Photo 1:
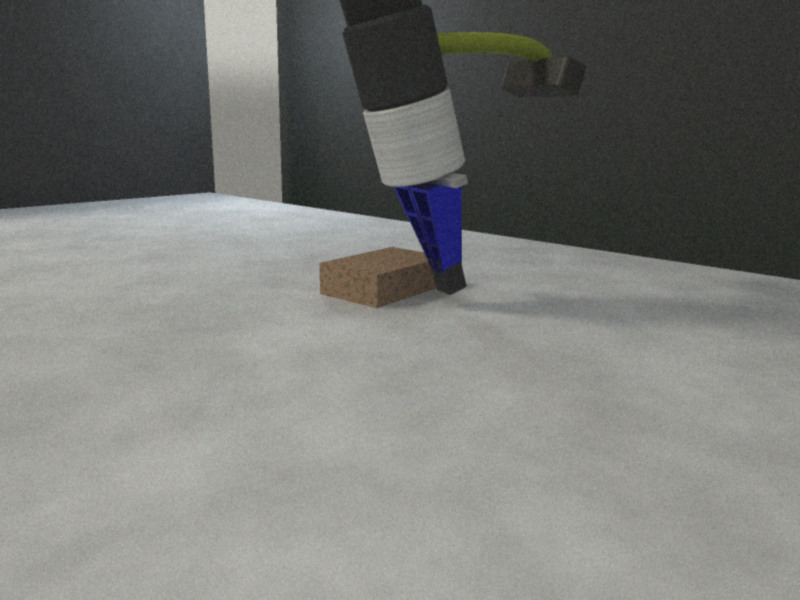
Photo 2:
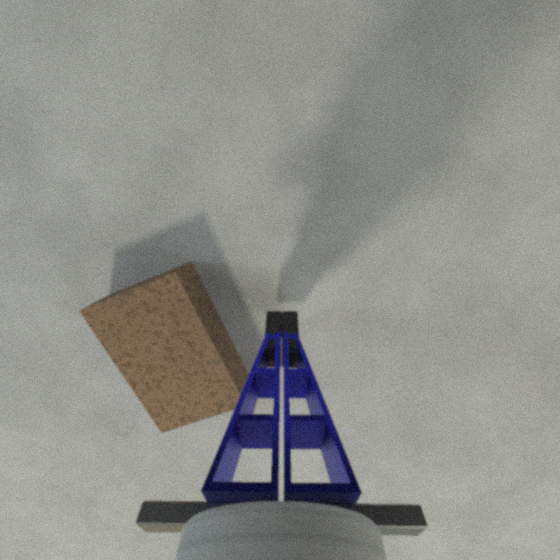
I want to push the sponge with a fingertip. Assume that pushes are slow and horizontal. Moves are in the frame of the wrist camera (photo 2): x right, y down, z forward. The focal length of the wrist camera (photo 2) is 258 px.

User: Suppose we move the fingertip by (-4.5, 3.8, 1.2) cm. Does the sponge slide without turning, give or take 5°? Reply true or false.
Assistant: false

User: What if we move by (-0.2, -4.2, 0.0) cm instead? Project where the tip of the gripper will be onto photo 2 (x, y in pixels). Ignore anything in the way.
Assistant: (279, 253)
